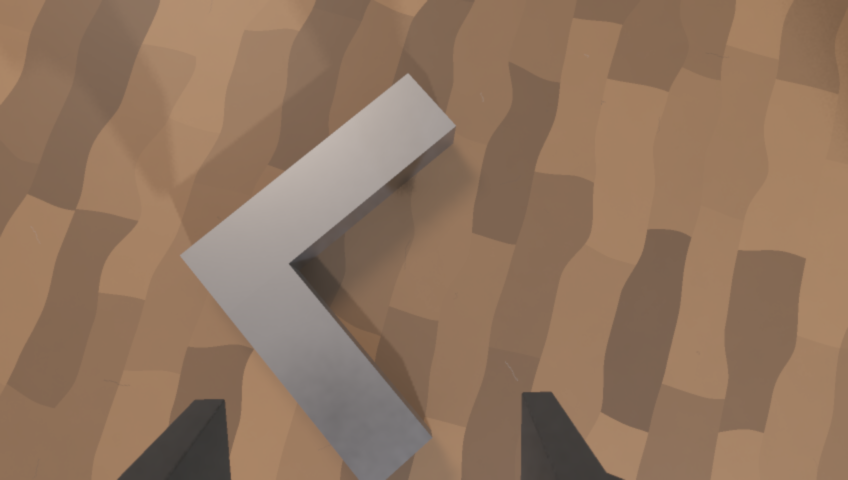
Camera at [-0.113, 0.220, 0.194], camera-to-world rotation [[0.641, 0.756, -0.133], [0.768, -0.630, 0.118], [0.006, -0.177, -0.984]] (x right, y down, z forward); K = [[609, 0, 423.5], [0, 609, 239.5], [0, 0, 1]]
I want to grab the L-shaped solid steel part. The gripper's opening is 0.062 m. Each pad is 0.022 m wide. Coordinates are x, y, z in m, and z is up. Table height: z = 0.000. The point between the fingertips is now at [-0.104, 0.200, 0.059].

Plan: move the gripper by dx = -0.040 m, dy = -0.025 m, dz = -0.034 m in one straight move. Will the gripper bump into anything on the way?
No
